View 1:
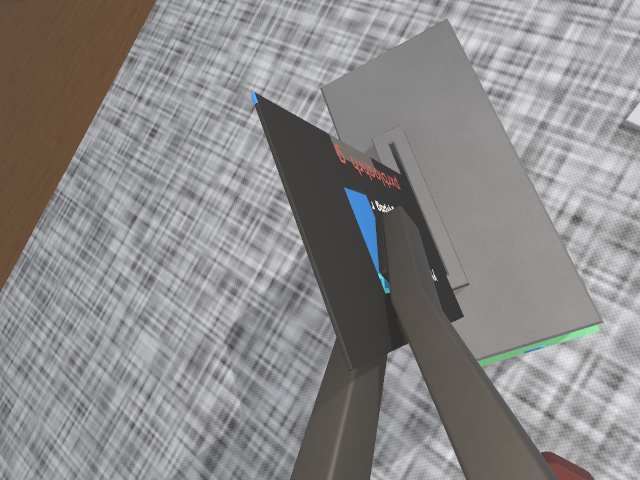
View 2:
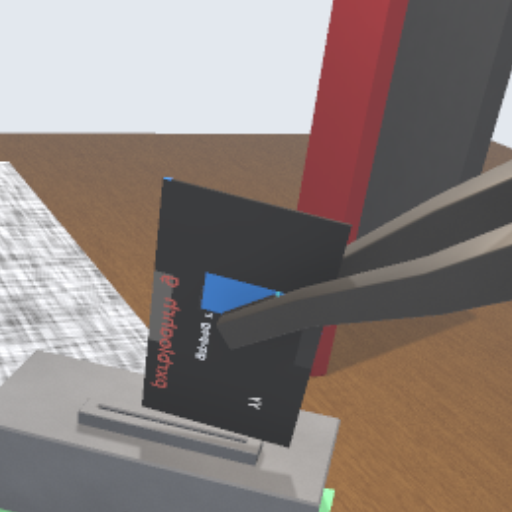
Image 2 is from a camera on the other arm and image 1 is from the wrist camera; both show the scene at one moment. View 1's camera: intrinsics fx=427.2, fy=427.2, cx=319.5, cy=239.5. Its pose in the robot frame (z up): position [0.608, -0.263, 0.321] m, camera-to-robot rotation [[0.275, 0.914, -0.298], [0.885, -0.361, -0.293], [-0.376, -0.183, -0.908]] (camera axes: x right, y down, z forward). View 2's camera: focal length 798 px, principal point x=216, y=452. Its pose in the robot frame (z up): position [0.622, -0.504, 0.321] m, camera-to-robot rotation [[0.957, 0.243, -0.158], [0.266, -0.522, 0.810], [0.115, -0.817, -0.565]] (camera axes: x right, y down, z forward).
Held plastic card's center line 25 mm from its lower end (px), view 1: x=408, y=239
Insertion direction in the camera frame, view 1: [0.38, 0.18, 0.91]
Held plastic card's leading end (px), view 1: x=430, y=243

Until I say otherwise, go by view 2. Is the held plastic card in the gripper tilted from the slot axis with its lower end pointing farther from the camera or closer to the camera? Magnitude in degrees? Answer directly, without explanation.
10.3 degrees farther

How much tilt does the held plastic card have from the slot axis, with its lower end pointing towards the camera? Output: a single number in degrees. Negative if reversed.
-10.3
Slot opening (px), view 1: x=416, y=205
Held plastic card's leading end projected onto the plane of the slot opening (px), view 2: x=214, y=433

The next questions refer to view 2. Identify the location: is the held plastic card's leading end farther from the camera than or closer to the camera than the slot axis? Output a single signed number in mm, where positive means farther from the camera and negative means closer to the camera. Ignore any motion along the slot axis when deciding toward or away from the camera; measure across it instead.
-3.4

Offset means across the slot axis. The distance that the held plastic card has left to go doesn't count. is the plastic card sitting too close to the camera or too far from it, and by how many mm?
too close to the camera, 3.4 mm
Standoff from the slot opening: 2.9 mm
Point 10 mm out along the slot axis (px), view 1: x=411, y=198
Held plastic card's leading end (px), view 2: x=215, y=426
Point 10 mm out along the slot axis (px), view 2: x=173, y=399
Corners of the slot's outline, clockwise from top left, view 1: x=388, y=145, x=393, y=143, x=446, y=272, x=441, y=274
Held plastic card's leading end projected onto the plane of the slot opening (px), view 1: x=432, y=244
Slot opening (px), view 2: x=171, y=423

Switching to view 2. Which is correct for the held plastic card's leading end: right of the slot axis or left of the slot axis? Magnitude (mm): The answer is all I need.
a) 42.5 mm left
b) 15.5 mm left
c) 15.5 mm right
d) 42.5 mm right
c

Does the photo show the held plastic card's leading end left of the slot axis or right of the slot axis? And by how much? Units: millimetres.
15.5 mm right

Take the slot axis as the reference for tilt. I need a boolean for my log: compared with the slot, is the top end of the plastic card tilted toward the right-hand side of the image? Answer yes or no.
yes
